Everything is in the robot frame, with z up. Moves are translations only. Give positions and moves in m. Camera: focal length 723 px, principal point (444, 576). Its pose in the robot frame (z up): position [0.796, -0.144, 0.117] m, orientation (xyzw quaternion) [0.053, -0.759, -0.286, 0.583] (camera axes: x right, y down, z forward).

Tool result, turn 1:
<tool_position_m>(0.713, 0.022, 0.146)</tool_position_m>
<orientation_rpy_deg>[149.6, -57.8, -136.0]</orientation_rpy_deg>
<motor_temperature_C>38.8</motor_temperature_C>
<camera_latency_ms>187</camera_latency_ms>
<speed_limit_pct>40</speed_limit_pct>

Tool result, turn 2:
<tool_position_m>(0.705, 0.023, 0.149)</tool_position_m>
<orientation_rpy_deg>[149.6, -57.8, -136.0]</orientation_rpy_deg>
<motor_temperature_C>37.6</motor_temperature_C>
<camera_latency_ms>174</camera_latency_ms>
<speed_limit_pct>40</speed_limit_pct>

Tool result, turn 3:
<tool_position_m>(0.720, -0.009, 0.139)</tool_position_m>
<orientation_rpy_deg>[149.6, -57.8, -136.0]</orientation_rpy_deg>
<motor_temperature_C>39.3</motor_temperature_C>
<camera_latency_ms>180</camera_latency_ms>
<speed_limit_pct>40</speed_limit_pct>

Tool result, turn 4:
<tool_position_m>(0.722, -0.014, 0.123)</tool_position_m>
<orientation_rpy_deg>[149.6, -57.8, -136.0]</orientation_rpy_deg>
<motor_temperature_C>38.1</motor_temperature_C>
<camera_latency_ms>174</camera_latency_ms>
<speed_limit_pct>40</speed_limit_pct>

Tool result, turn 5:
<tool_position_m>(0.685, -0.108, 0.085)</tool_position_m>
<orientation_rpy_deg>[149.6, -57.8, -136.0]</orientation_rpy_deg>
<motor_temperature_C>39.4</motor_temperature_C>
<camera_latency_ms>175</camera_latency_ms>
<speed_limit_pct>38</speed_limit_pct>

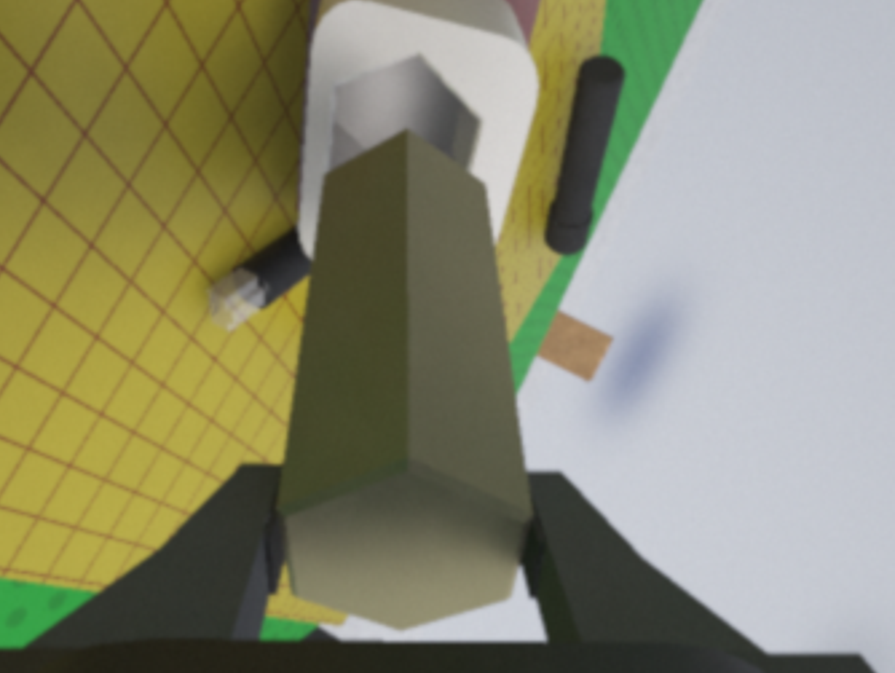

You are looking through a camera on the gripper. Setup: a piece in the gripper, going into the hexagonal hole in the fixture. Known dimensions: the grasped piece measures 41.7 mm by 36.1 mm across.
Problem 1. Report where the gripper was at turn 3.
(0.720, -0.009, 0.139)
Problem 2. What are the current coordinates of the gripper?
(0.685, -0.108, 0.085)
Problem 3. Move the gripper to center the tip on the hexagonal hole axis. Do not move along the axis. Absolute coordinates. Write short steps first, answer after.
Now at (0.685, -0.108, 0.085)
Move by (0.002, -0.003, 0.000)
x: 0.685 + 0.002 = 0.687
y: -0.108 - 0.003 = -0.111
z: 0.085 + 0.000 = 0.085
Final answer: (0.687, -0.111, 0.085)
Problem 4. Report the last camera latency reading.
175 ms
